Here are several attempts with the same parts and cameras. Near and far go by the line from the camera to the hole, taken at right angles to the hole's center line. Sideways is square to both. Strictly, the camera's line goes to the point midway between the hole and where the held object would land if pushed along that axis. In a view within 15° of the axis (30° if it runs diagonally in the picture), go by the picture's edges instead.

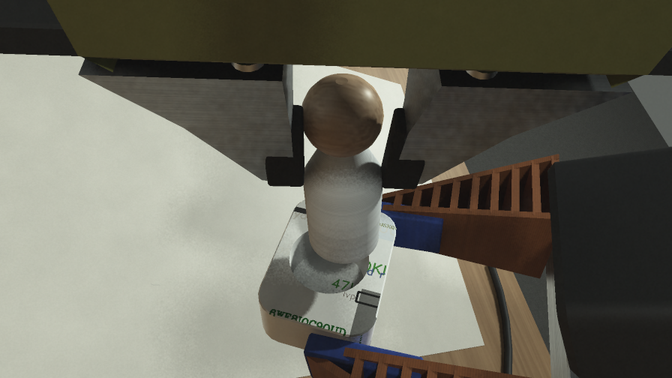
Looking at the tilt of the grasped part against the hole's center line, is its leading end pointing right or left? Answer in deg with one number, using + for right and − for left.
+4

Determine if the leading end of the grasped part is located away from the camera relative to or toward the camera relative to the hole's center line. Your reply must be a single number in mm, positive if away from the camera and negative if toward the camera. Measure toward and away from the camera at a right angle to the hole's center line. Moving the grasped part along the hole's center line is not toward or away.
+2.9

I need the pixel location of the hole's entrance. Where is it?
[329, 257]

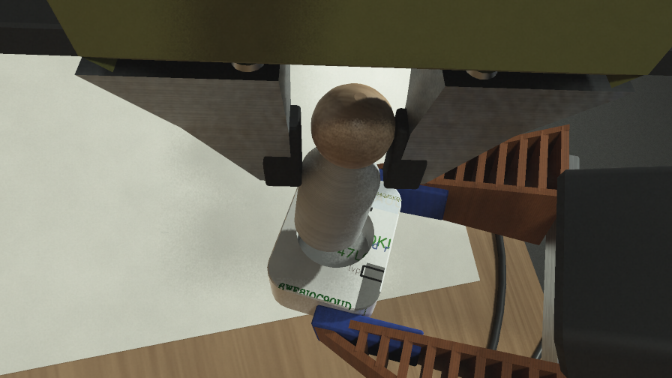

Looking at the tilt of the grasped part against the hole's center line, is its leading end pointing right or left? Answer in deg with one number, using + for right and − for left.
-5

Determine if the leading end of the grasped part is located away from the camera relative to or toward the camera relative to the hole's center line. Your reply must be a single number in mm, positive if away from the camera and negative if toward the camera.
-0.2

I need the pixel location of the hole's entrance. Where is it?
[335, 231]

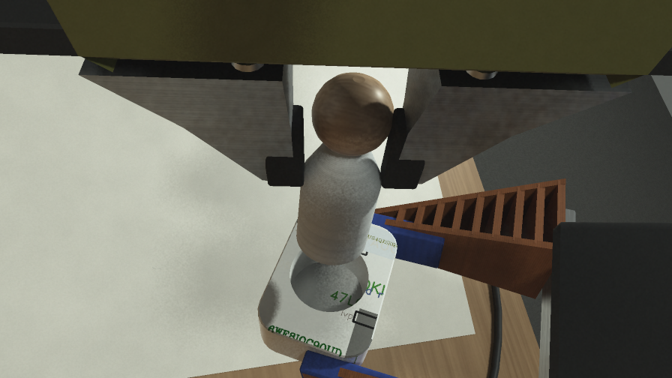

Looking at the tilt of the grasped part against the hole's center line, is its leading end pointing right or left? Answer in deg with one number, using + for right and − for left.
-1

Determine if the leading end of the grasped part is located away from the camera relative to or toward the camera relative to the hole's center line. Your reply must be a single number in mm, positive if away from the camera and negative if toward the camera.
+5.7

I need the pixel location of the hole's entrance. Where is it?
[329, 274]

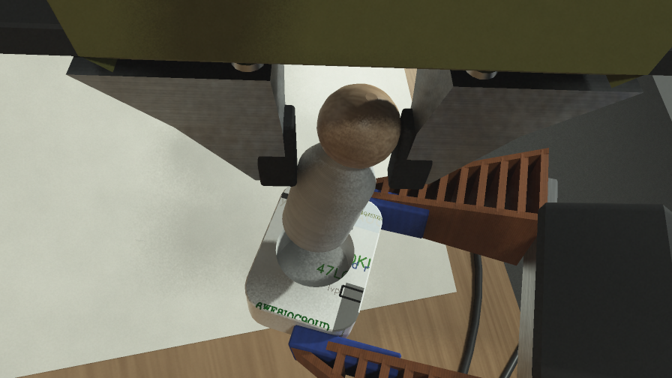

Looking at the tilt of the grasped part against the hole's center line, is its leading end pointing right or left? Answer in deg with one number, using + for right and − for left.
-8

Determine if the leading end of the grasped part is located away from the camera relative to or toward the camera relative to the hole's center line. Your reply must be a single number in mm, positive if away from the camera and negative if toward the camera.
+5.1

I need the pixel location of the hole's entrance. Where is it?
[315, 249]

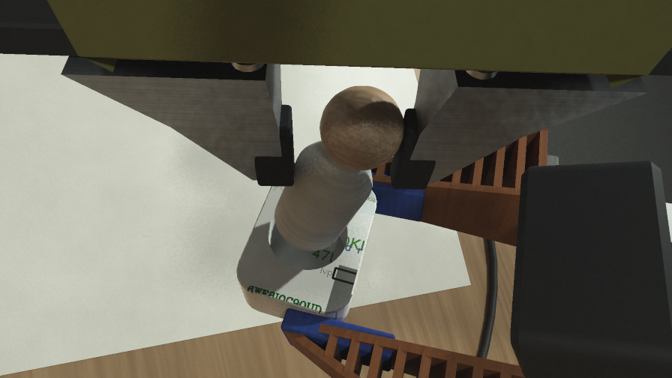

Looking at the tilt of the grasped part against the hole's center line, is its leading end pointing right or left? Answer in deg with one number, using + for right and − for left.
-16

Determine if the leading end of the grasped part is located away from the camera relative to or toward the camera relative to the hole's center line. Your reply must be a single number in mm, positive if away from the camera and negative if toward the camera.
+1.7

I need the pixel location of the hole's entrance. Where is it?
[308, 232]

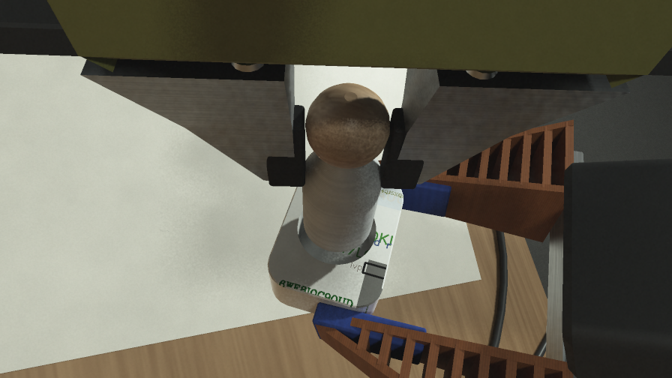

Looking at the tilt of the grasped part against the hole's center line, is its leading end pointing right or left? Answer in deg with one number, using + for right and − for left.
0

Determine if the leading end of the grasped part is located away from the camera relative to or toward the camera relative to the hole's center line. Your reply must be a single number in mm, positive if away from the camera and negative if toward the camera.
0.0

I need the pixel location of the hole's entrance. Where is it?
[336, 227]

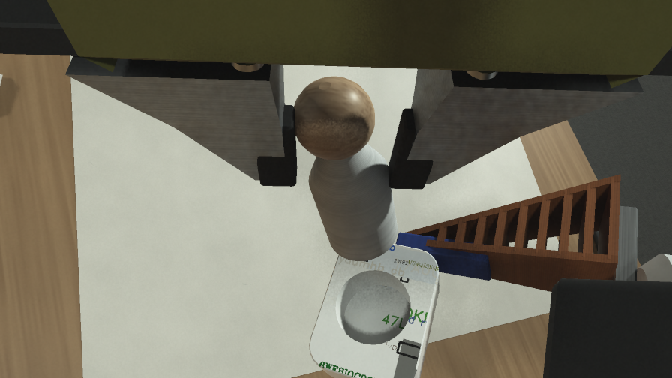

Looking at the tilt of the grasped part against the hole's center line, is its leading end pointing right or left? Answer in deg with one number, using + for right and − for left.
-3

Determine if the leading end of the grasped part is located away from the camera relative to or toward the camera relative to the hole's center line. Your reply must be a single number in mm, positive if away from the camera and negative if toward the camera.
+14.3

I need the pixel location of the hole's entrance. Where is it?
[372, 305]

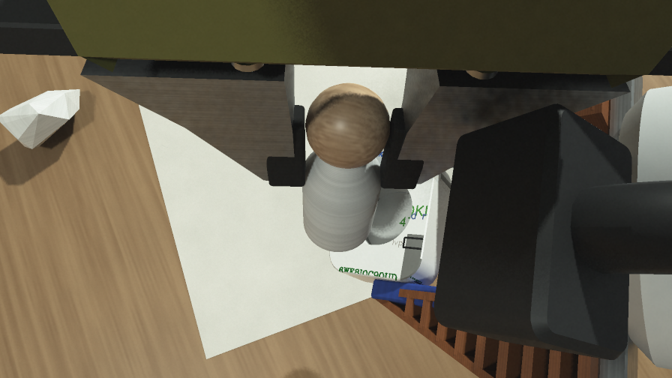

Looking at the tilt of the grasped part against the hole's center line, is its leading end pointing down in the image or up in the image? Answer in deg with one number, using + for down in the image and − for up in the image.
+27

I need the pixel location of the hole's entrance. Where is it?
[378, 210]
